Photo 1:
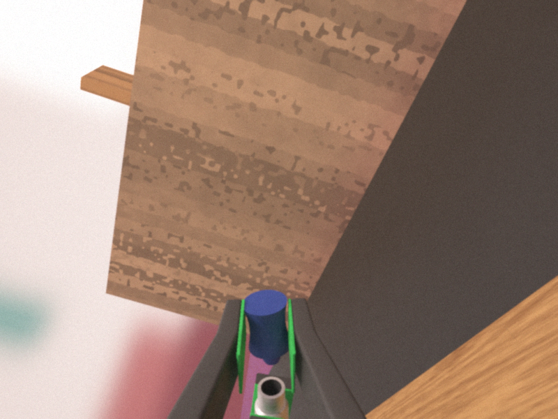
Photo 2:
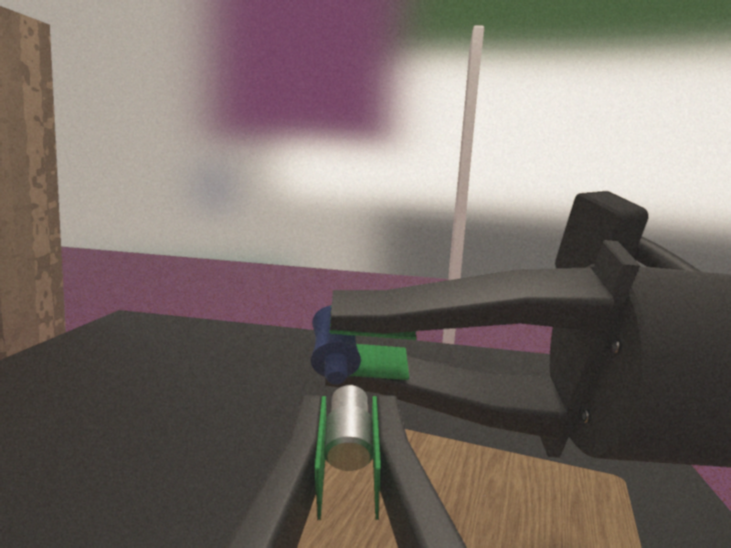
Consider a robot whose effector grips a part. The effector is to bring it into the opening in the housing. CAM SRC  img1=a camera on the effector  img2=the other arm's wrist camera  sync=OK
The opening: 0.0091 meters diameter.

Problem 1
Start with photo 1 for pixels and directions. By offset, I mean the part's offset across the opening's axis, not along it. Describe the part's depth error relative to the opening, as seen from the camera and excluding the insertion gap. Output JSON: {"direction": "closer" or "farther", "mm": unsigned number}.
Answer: {"direction": "farther", "mm": 5}
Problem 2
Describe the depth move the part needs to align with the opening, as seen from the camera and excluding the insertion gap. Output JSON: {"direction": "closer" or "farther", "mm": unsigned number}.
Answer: {"direction": "closer", "mm": 5}
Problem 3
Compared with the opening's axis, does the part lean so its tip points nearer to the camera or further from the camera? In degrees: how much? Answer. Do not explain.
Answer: 3° nearer
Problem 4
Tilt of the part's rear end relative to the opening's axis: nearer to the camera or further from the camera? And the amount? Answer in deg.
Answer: 3° further
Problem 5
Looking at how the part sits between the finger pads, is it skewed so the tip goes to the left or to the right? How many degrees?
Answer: 5° right
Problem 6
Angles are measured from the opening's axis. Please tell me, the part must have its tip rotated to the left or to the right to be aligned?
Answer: To the left.
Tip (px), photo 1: [272, 360]
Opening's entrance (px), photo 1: [271, 387]
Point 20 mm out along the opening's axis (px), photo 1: [270, 351]
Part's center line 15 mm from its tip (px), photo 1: [268, 331]
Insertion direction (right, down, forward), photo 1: [0.01, 0.92, 0.39]
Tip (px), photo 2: [336, 377]
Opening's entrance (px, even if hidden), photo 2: [349, 399]
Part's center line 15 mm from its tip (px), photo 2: [335, 348]
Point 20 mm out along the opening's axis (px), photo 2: [350, 360]
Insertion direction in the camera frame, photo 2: [0.00, 0.50, -0.86]
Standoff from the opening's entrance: 11 mm
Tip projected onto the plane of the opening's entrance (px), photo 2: [335, 399]
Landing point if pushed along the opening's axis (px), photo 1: [272, 378]
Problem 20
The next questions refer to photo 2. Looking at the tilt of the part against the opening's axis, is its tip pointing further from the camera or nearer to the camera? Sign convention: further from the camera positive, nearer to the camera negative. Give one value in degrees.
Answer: 5
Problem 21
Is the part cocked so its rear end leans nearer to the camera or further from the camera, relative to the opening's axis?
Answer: Nearer
